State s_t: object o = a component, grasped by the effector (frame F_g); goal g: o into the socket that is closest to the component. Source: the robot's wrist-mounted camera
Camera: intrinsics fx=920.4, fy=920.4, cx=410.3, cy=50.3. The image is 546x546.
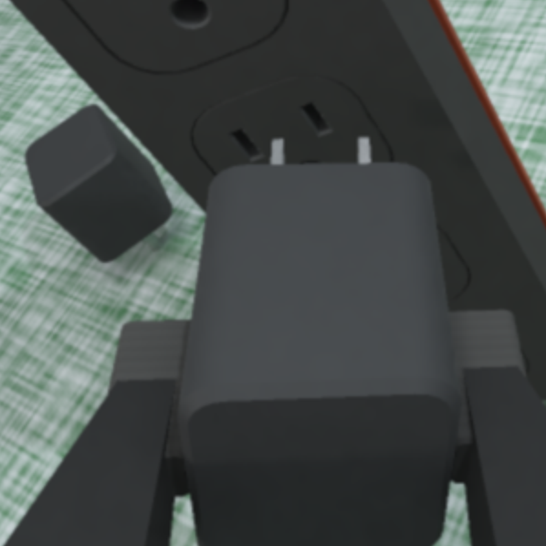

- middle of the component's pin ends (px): (321,178)
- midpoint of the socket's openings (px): (295,151)
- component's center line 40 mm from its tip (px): (321,409)
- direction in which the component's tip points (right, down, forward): [-0.08, -0.57, 0.82]
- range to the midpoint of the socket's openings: 15.6 cm
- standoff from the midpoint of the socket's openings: 11.4 mm
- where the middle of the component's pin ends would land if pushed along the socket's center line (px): (319,125)

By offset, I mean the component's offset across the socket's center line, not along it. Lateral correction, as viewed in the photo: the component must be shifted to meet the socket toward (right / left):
Left

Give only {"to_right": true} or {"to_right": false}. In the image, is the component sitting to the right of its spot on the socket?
{"to_right": true}

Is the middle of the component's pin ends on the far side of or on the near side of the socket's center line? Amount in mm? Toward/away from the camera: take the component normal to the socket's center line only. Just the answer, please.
near side, 5.9 mm

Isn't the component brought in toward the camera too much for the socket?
Yes

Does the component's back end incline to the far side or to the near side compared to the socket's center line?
near side

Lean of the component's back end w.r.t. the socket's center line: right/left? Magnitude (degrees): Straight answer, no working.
left, 1.4°

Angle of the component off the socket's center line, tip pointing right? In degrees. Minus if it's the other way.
1.4

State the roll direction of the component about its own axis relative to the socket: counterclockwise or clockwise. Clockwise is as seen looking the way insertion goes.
clockwise

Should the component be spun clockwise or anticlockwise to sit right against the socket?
anticlockwise
